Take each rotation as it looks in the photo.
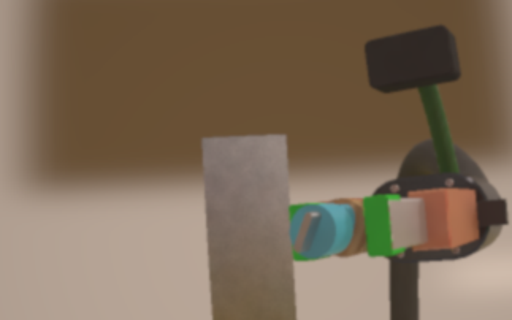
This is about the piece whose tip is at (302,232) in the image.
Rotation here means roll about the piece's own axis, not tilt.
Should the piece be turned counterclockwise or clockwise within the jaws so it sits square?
Counterclockwise
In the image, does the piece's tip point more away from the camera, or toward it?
Toward
